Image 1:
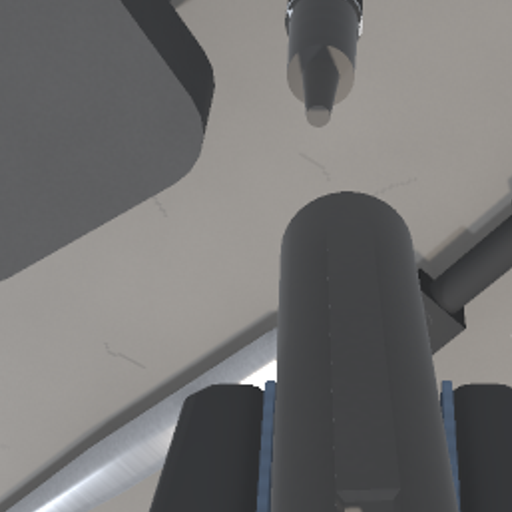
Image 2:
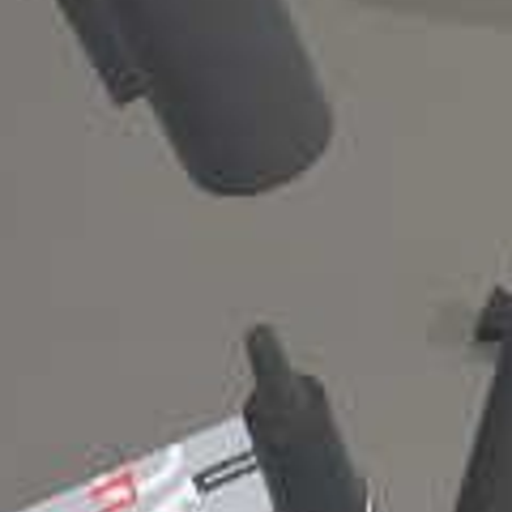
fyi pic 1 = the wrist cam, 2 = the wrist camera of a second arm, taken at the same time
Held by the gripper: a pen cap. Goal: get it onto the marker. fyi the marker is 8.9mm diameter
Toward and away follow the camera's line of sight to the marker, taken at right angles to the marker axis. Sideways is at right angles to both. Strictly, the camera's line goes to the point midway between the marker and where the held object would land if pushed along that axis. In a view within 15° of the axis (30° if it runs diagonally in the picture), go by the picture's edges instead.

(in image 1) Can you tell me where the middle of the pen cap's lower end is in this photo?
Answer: (346, 251)
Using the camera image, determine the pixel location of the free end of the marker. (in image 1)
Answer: (318, 116)
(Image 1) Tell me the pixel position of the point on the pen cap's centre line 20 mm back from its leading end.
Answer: (353, 347)
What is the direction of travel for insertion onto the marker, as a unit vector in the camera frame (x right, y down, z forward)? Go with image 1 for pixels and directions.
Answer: [0.00, -0.54, 0.84]
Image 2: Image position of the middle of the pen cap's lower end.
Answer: (259, 140)
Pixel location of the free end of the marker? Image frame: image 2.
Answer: (259, 335)
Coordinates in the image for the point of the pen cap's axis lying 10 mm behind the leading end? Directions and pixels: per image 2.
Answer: (220, 60)
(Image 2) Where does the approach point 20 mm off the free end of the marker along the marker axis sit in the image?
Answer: (207, 191)
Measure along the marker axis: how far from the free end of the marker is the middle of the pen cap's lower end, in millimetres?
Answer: 20.2 mm
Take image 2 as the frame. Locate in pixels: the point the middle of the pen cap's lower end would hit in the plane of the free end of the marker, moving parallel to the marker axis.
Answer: (306, 287)
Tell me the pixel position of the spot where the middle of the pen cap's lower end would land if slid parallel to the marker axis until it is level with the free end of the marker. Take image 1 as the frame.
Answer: (348, 162)
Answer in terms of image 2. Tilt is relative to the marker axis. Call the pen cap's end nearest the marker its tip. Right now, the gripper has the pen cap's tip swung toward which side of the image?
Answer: Right
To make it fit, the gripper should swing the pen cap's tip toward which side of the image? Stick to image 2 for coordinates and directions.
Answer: Left
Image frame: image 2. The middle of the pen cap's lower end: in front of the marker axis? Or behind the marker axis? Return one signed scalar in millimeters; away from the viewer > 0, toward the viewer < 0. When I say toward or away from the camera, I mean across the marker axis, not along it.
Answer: 3.7
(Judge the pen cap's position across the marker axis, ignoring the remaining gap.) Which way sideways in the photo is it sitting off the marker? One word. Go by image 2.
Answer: right
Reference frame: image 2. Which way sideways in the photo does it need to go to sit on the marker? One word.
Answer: left
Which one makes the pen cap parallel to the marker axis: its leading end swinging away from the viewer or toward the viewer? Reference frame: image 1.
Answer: Toward
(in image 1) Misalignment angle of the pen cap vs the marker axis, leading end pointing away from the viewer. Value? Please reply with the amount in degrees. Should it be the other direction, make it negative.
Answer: 5.6
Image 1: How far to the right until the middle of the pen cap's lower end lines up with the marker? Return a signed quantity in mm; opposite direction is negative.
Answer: -3.6
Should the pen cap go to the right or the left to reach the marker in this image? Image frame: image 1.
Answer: The left
